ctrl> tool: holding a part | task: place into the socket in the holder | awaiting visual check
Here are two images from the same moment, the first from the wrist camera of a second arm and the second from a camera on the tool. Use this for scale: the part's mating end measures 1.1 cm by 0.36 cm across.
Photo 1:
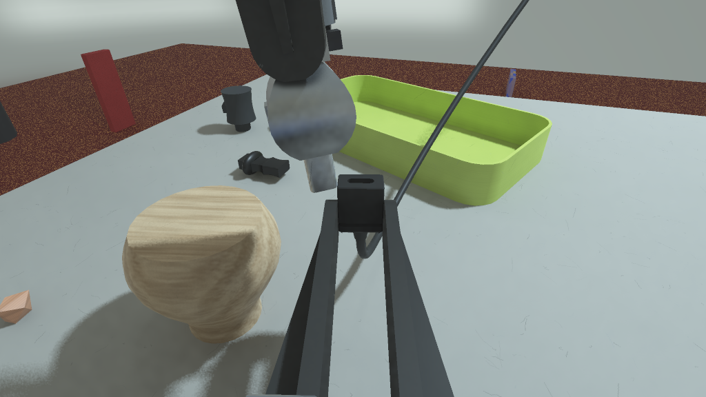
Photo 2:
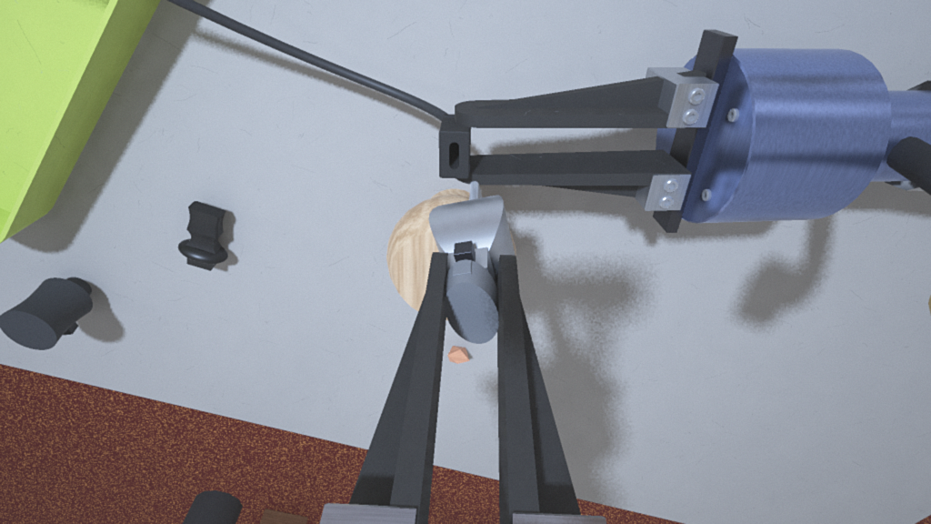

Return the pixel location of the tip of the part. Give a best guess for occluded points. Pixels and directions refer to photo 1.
(324, 188)
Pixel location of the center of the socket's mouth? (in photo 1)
(360, 180)
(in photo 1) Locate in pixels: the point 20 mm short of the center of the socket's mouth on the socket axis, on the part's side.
(361, 136)
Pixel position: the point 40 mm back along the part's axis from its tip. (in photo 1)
(304, 87)
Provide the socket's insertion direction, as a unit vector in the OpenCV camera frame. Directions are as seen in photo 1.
[0.01, 0.85, 0.53]
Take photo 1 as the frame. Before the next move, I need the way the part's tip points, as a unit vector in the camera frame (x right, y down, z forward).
[0.13, 0.84, 0.52]
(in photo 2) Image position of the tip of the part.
(476, 192)
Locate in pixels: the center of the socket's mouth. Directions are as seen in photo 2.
(454, 156)
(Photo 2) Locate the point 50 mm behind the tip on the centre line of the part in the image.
(473, 274)
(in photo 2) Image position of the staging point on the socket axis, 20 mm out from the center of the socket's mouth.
(451, 176)
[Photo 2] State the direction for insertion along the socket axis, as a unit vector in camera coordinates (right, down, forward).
[0.03, -0.56, 0.83]
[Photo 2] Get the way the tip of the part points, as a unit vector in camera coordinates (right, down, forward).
[0.04, -0.65, 0.76]
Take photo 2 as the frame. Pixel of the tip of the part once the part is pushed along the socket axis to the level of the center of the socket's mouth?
(476, 190)
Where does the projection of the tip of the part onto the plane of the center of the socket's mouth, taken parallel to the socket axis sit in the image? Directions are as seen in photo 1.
(324, 192)
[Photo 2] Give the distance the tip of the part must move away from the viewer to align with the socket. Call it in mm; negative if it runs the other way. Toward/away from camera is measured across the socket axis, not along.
-14.0
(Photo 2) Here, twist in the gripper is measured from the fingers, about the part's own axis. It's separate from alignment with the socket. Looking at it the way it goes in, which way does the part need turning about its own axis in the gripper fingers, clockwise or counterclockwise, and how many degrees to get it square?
14° clockwise
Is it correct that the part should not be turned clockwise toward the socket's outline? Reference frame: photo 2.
No
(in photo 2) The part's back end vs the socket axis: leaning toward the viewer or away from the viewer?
Away
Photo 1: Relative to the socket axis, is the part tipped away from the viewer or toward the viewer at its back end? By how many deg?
0°
